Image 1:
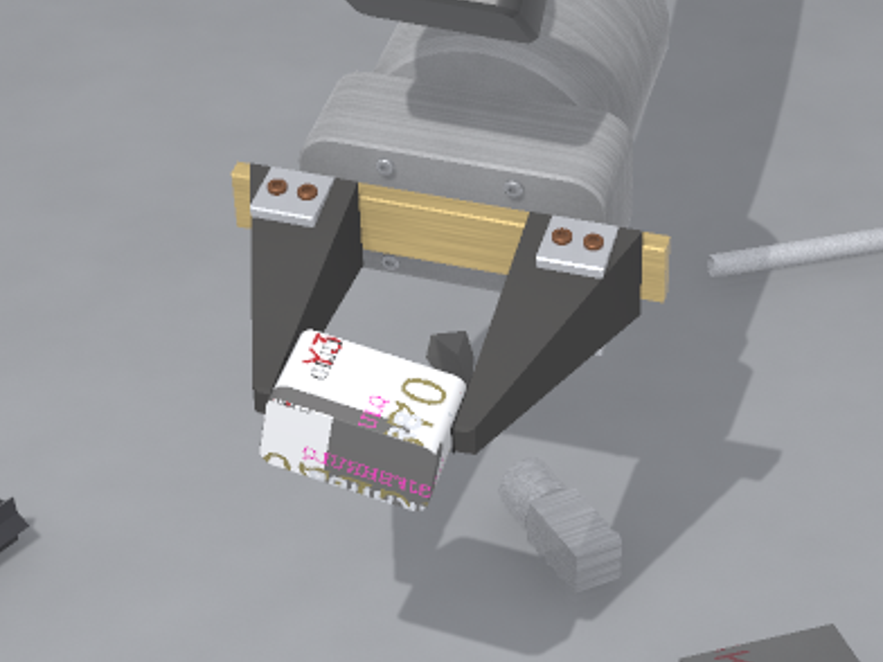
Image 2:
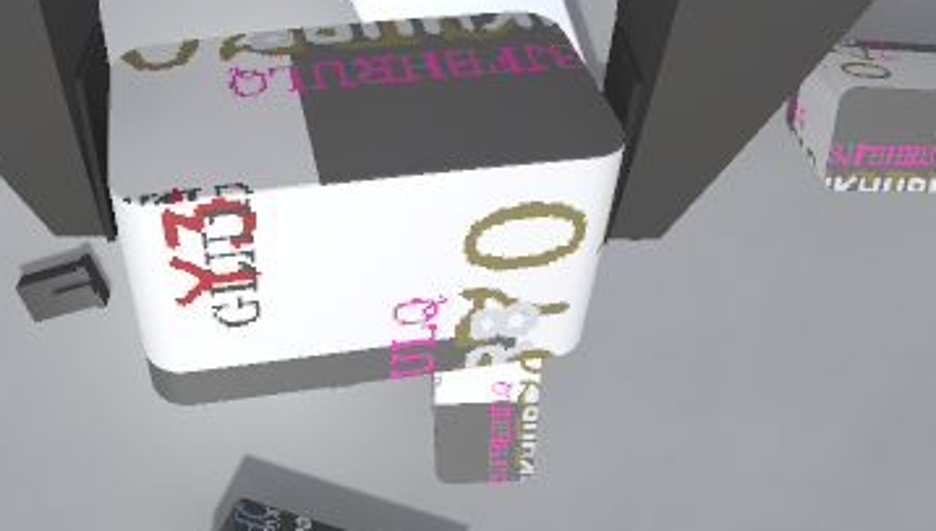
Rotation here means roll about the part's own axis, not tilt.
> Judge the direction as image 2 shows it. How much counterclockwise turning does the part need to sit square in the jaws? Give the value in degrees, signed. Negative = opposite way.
-10

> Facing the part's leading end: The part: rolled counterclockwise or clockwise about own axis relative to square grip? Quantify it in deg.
clockwise, 10 degrees
